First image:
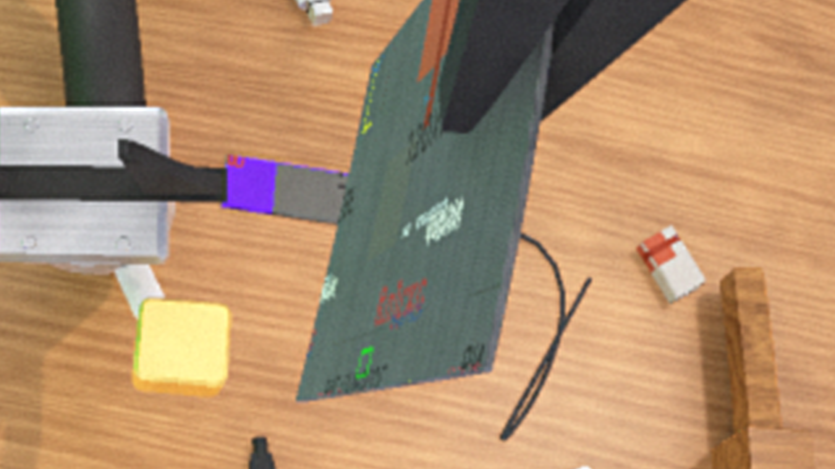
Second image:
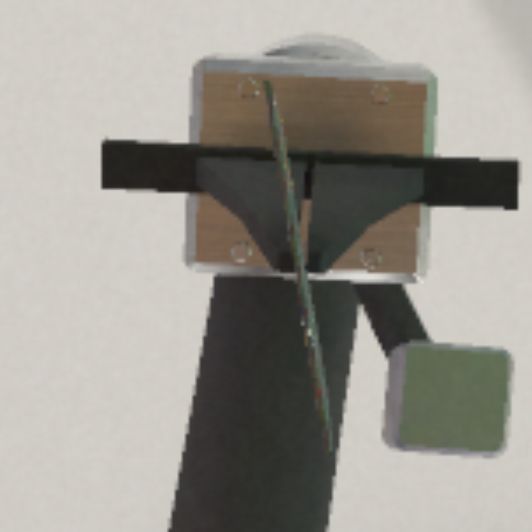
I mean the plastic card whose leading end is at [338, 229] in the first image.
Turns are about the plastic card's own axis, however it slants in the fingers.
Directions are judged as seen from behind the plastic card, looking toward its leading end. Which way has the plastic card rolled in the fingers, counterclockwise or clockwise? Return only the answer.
clockwise
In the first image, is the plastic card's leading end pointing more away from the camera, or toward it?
away
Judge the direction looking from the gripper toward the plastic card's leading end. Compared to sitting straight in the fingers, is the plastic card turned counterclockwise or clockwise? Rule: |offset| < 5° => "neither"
clockwise
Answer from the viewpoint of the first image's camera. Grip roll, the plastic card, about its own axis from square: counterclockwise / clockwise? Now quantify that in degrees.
clockwise, 12°
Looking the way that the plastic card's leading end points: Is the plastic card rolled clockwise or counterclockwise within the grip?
clockwise
